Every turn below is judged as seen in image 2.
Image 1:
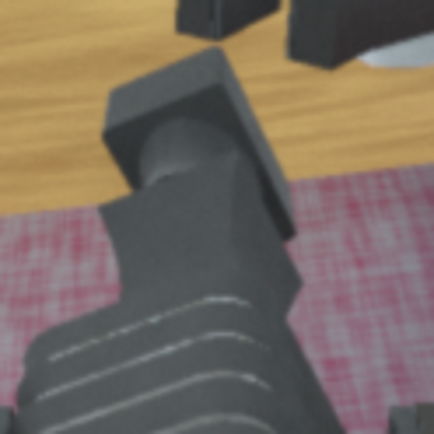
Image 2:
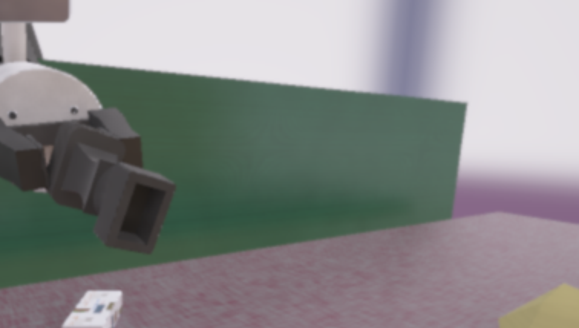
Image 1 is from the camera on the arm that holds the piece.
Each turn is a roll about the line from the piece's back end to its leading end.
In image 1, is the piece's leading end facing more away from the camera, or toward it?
away

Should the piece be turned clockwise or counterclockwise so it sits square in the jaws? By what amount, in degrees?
counterclockwise, 24.8 degrees
